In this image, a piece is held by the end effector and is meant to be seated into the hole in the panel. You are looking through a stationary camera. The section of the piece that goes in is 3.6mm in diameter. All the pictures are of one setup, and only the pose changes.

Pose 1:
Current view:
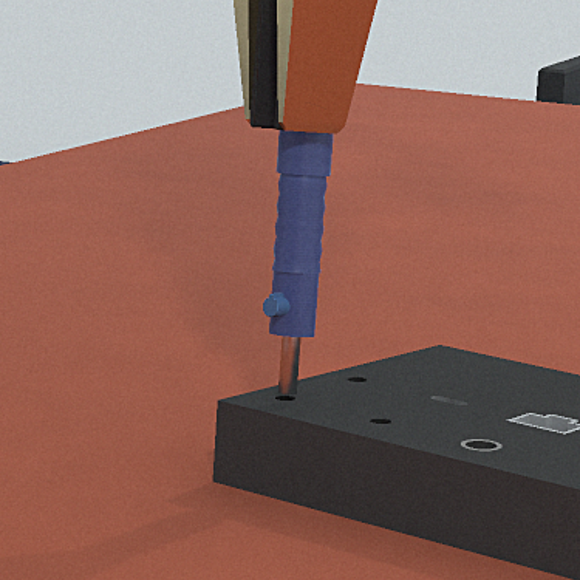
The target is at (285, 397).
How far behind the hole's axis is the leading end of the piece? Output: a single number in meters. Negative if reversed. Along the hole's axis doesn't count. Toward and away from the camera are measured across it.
-0.0041
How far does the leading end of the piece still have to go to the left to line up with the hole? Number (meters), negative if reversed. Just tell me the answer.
0.0003
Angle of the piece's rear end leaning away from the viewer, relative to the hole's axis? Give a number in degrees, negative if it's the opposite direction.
6
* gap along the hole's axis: 0.0020 m

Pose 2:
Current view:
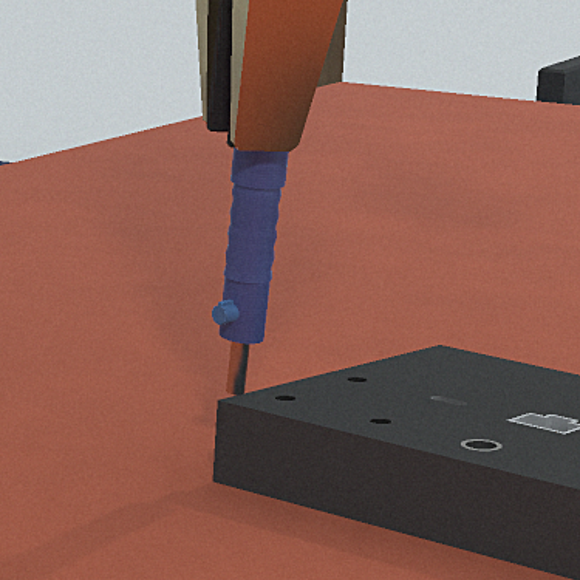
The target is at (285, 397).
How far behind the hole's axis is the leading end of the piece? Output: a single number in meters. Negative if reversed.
0.0019
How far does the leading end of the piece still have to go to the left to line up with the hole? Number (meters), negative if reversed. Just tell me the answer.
-0.0096
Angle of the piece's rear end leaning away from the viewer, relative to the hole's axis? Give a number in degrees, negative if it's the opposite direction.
-5
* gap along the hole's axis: 0.0003 m

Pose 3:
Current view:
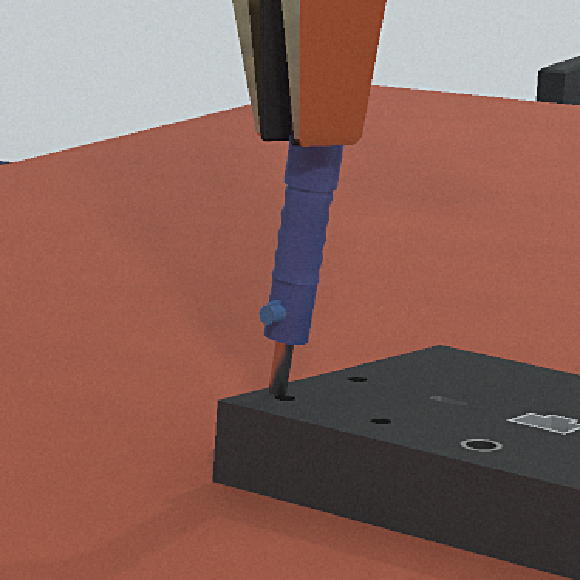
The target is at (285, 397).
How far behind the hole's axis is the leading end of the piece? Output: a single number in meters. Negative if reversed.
0.0026
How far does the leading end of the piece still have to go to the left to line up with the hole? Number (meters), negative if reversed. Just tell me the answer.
-0.0016
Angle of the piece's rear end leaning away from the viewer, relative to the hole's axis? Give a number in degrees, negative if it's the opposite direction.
-5
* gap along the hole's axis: 0.0004 m

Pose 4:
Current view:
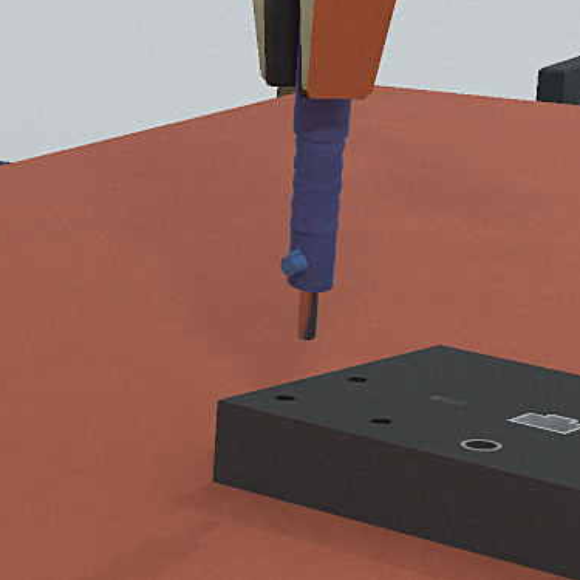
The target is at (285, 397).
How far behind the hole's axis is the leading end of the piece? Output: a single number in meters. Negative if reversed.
-0.0042
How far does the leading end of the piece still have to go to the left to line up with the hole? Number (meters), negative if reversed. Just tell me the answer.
0.0032
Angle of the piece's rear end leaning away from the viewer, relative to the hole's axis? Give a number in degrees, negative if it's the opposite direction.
-14
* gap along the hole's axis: 0.0134 m

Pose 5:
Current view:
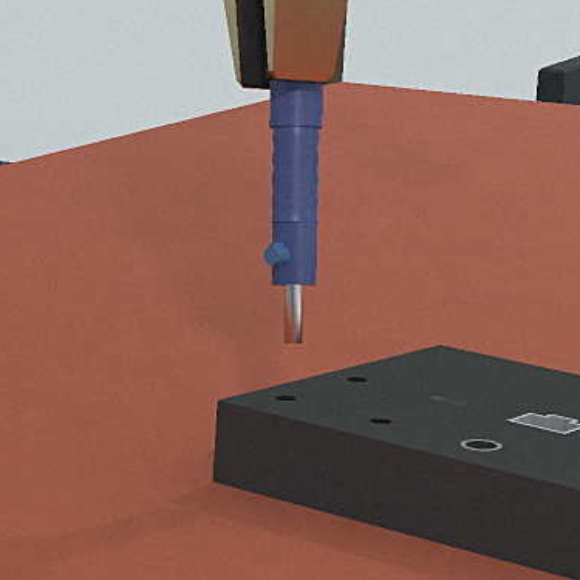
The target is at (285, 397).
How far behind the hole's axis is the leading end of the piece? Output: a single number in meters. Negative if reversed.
0.0023
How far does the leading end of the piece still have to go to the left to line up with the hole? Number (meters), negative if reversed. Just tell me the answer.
0.0008
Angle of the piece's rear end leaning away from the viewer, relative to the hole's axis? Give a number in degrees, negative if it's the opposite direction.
13
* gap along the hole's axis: 0.0103 m

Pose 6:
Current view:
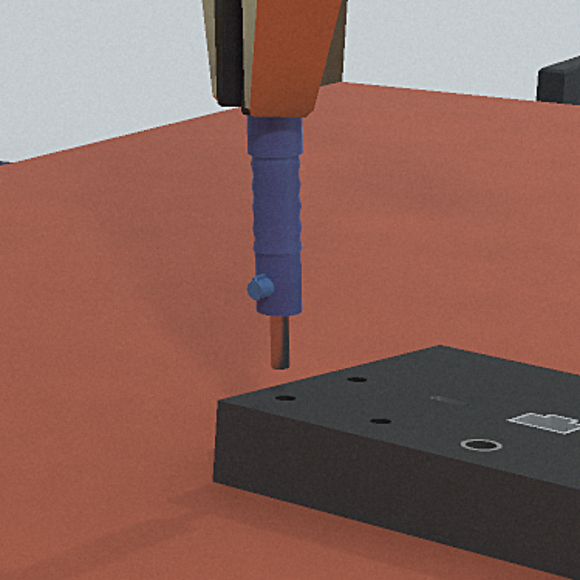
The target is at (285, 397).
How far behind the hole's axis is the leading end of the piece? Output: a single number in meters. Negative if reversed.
-0.0024
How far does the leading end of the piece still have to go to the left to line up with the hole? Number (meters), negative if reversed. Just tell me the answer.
-0.0013
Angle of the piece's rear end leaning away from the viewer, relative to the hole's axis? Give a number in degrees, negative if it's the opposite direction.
-4
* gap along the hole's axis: 0.0066 m
